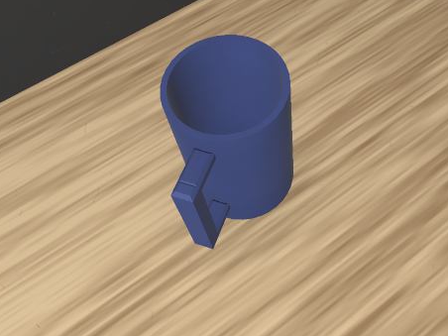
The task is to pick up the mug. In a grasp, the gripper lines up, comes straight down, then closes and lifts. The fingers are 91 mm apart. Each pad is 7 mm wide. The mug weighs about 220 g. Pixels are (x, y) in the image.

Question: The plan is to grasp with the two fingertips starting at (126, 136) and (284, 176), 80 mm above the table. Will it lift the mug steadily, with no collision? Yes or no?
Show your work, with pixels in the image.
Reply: Way in: clear.
The fingers overlap it by 25 mm from their tips.
Width at the pads: 31 mm
Once gripped, the pads press on it head-on.
Weight: about 220 g
Center of mass: (232, 147), 25 mm horizontally from the middle of where it's gripped
The pads can hold that.
Answer: Yes
